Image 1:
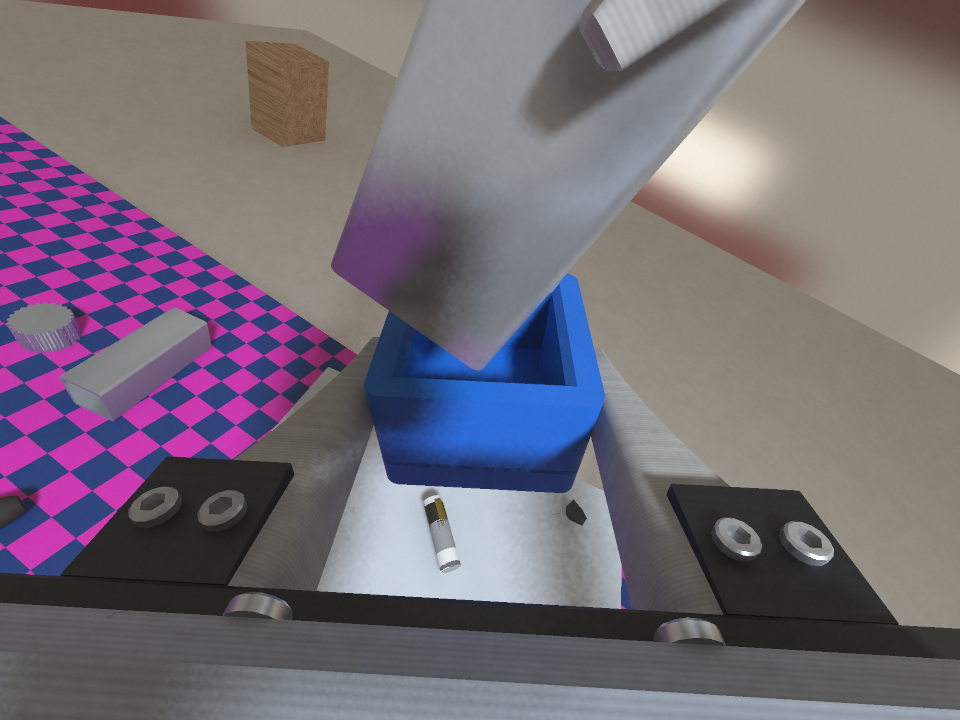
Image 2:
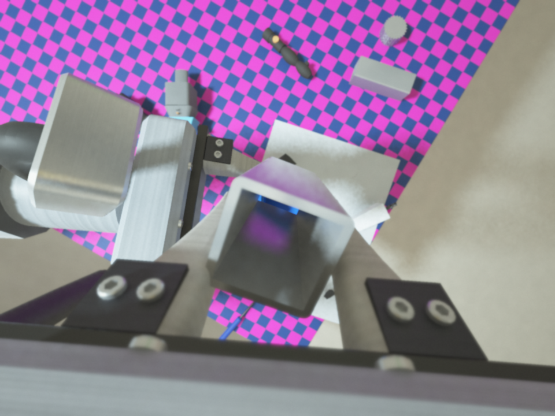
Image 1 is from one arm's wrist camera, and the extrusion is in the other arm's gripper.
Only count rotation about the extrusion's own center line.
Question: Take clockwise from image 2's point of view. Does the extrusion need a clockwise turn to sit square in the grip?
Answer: no
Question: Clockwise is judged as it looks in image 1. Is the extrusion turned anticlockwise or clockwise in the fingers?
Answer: clockwise
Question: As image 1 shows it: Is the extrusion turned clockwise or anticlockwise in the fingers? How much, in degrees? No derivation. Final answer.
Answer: 17° clockwise
